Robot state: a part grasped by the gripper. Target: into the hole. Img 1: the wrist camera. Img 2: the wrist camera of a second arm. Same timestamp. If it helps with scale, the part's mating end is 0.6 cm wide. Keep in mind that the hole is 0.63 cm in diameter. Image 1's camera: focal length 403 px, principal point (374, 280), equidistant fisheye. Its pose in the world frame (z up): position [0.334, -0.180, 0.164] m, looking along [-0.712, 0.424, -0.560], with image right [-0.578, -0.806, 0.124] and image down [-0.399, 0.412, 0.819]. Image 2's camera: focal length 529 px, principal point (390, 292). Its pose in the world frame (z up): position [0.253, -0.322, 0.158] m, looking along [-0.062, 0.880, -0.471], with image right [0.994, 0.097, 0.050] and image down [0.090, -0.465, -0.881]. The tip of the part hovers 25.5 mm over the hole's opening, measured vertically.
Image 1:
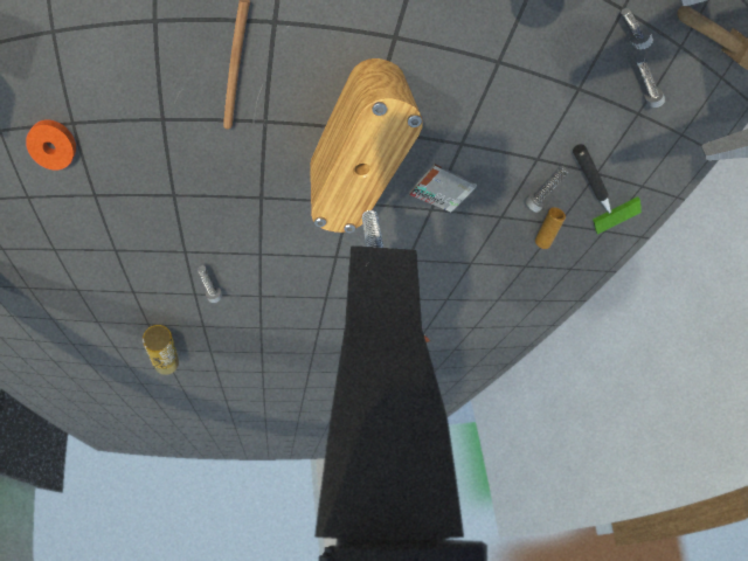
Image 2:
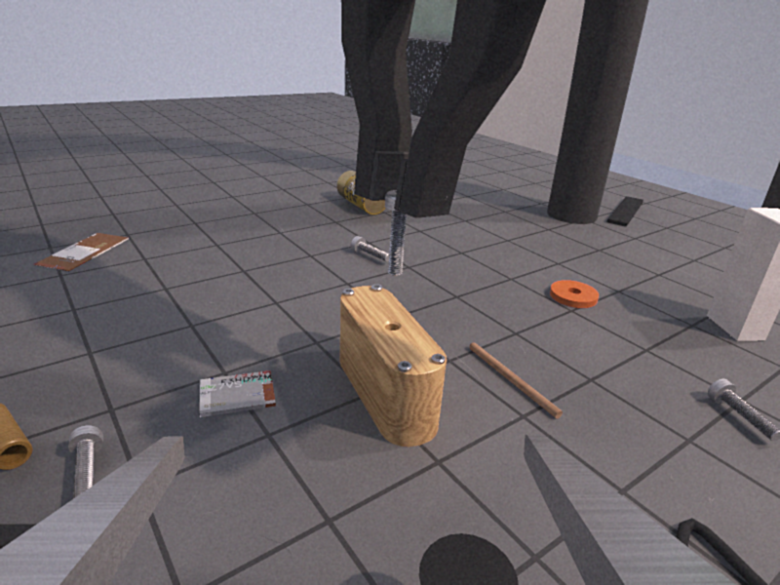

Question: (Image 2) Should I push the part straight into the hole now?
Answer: Yes. It's lined up and straight, so guide it straight in.
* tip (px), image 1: (369, 215)
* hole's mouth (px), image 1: (362, 170)
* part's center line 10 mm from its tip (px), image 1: (372, 235)
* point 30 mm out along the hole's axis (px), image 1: (371, 224)
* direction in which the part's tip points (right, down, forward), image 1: [-0.12, -0.82, 0.56]
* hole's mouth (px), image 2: (392, 325)
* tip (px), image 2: (395, 272)
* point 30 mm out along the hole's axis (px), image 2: (395, 262)
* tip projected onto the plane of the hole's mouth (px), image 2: (391, 325)
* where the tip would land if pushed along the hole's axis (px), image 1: (362, 171)
